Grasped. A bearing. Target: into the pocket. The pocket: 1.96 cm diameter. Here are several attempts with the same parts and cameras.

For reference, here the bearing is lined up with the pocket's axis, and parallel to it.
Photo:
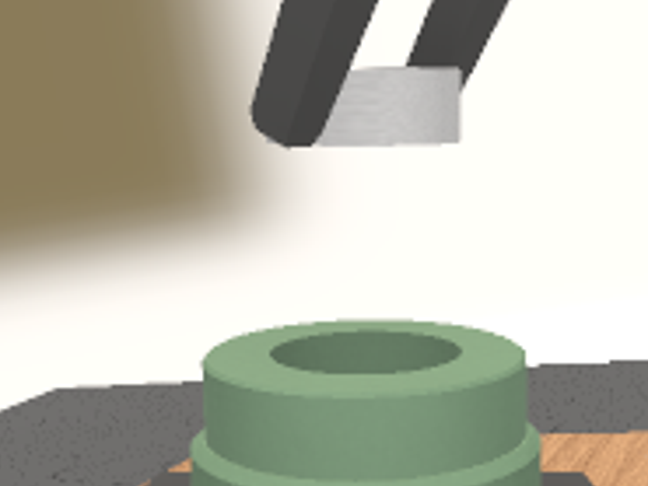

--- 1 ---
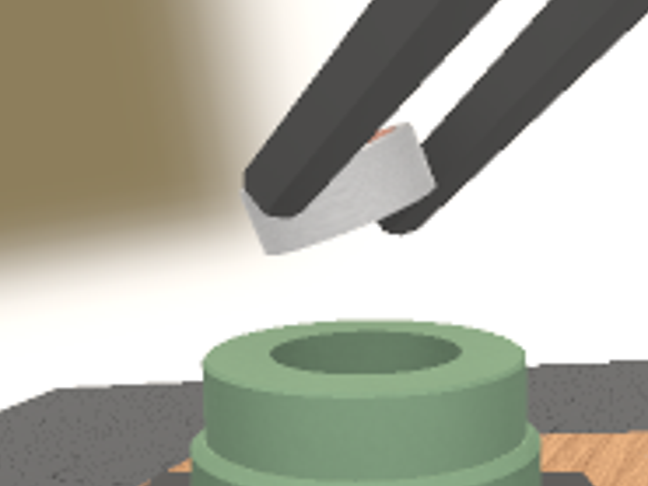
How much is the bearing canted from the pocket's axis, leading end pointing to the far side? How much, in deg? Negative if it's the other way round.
1
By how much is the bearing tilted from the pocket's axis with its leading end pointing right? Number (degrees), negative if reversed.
21
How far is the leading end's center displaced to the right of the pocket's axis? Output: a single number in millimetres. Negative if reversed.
-1.5
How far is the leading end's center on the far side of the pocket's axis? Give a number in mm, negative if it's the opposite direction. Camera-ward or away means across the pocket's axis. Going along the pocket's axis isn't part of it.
4.9
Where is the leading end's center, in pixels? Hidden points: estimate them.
(350, 218)
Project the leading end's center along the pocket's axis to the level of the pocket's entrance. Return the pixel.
(352, 340)

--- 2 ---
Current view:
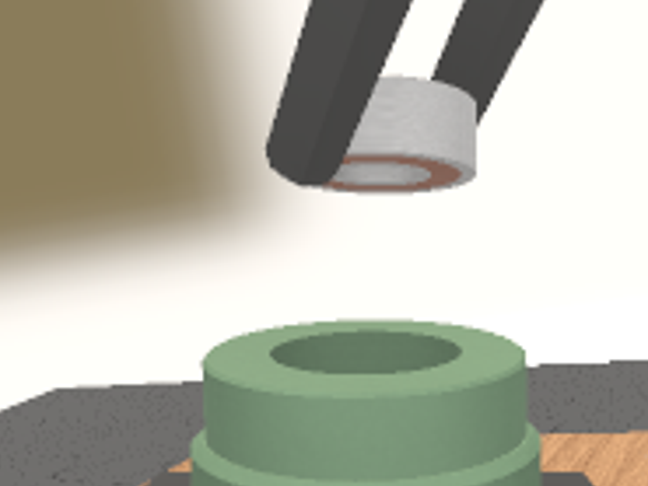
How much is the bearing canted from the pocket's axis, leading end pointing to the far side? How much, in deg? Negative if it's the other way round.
-17
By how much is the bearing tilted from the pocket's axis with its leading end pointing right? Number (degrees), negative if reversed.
-1
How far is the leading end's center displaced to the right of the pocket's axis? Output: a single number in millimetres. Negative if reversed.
1.3
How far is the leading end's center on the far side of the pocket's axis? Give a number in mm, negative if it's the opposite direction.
-3.3
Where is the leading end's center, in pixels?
(377, 174)
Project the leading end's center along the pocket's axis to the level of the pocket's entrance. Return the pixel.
(379, 358)

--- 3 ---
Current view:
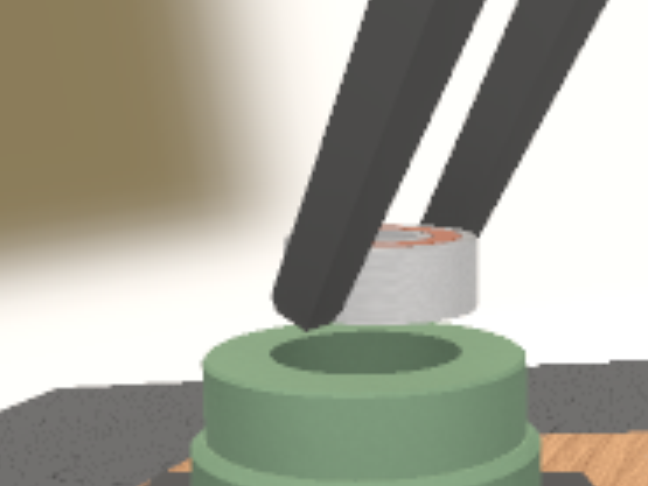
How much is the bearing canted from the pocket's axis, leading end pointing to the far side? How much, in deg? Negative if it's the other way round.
0
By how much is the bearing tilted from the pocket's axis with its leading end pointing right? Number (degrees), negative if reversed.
0
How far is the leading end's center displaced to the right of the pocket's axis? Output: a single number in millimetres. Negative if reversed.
1.6
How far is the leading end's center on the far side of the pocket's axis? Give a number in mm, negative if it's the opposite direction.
-1.6
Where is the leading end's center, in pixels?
(381, 305)
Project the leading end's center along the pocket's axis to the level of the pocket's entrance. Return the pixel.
(382, 354)

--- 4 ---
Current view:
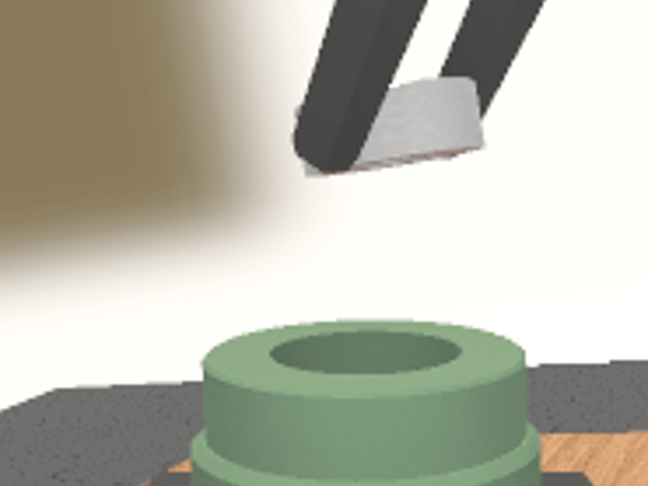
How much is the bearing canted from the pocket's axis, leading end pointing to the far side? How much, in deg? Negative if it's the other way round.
-7
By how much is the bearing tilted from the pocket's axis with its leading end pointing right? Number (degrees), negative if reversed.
9
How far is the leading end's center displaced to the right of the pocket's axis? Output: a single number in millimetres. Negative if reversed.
3.2
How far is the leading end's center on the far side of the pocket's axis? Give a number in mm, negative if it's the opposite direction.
6.5
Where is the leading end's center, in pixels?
(395, 162)
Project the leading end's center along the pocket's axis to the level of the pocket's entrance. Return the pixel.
(396, 337)

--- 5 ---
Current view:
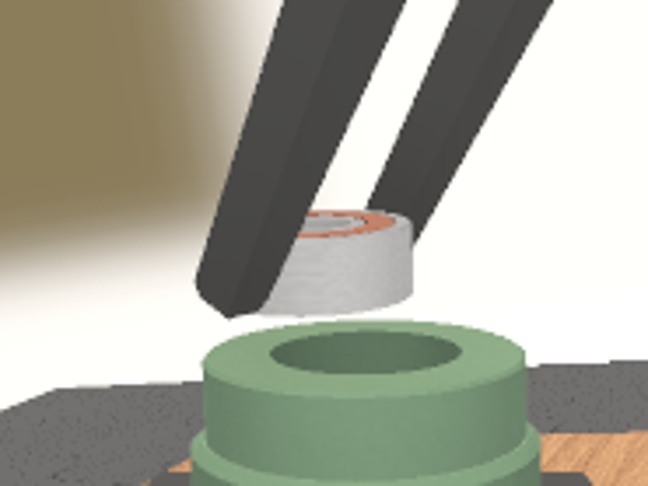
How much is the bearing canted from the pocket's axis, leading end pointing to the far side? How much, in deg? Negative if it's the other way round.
2
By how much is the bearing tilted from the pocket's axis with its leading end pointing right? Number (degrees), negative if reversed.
1
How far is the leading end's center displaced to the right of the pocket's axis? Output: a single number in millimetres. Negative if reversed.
-4.9
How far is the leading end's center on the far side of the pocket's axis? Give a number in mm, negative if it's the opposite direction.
-1.6
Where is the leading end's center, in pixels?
(317, 293)
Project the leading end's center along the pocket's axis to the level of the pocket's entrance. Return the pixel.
(318, 355)

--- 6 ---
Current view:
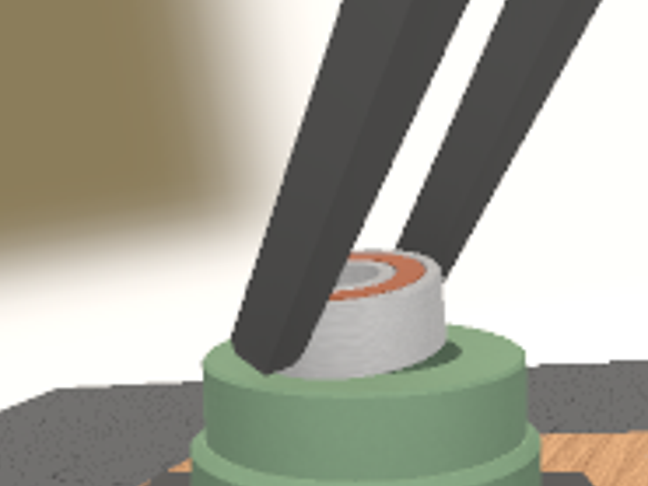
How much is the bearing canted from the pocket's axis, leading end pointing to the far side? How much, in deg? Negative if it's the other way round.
7
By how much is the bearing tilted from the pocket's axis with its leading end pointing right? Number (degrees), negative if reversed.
5
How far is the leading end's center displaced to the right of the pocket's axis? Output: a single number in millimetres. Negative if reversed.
-1.6
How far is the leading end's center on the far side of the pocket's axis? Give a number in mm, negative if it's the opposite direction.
-3.0
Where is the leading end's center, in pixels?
(350, 343)
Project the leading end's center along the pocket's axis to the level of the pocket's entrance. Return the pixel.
(350, 358)

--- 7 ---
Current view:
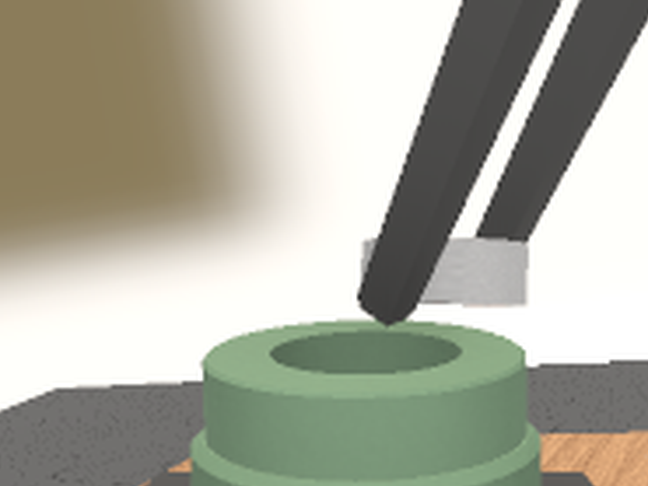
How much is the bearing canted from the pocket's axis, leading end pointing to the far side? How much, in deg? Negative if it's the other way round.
-11
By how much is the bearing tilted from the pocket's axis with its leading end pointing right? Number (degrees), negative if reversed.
-2
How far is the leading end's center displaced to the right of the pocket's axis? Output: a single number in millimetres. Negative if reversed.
8.4
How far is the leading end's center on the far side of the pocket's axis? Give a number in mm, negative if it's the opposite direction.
14.9
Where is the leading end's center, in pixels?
(443, 303)
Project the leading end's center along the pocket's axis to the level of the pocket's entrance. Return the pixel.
(443, 321)
